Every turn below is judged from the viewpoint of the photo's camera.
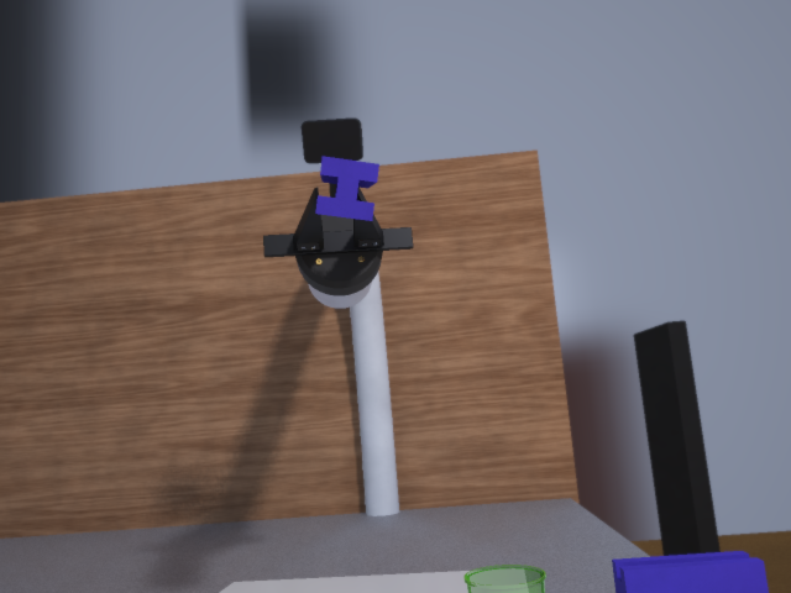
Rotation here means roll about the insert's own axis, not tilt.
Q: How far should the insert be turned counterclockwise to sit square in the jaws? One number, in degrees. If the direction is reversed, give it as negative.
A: +10
